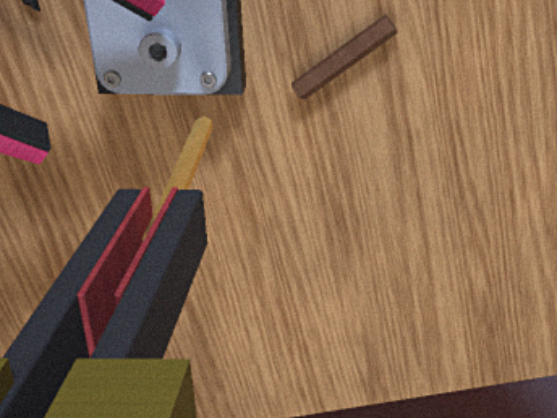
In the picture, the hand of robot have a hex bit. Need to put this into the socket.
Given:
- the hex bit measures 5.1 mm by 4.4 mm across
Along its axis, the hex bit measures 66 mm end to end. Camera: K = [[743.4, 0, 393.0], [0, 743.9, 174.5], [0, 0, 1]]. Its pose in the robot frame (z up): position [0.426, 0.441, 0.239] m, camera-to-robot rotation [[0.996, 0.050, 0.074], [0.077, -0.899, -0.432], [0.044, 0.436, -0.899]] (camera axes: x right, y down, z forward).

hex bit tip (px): [204, 124]
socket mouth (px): [157, 52]
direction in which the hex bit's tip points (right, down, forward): [-0.07, -0.44, 0.90]
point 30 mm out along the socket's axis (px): [129, 85]
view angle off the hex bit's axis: 24°
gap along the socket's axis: 14.9 mm
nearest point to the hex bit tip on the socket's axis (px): [144, 67]
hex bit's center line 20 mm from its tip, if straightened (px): [190, 152]
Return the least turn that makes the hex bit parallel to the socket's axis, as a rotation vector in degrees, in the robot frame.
[0, -2, 0]
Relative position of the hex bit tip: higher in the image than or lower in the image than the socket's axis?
lower
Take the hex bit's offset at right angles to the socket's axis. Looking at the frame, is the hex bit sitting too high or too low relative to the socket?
Too low
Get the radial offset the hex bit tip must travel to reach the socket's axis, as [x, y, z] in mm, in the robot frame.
[-15.7, 15.7, 0.0]
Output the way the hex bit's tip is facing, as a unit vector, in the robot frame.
[-0.03, 0.00, -1.00]
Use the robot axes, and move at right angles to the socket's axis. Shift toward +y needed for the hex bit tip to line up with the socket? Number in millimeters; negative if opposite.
15.7
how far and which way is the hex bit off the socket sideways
14.4 mm right
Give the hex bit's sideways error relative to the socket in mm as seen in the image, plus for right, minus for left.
+14.4 mm
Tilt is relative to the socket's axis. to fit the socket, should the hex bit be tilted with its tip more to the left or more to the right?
right
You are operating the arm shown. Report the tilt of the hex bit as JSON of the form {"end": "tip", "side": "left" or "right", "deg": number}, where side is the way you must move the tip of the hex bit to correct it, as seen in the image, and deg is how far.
{"end": "tip", "side": "right", "deg": 2}
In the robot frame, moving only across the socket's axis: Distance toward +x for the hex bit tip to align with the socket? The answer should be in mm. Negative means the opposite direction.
-15.7
